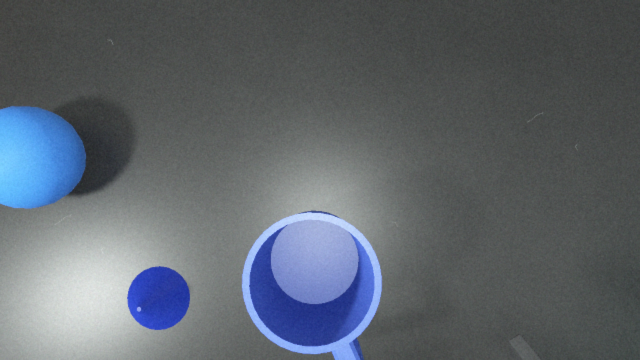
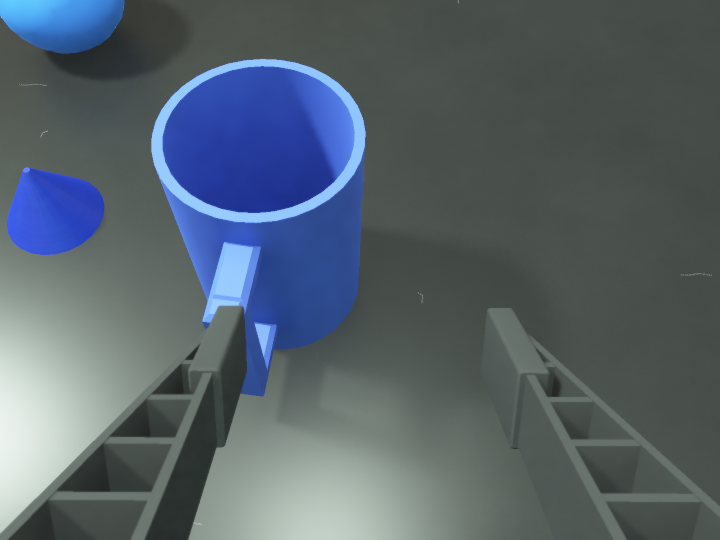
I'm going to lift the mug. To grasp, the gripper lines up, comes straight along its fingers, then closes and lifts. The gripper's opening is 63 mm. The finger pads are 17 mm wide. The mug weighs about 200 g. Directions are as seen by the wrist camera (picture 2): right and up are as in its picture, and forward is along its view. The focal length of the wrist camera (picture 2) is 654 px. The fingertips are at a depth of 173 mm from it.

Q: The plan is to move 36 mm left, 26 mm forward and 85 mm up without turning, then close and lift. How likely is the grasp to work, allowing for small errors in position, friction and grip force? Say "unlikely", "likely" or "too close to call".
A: unlikely

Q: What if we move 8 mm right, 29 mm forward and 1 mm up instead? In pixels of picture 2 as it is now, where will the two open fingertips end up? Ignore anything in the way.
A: (288, 326) and (491, 328)

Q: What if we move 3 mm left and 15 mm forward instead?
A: (244, 334) and (463, 335)

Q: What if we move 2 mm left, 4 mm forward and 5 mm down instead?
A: (240, 355) and (472, 357)

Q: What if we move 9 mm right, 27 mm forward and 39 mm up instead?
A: (291, 202) and (496, 204)
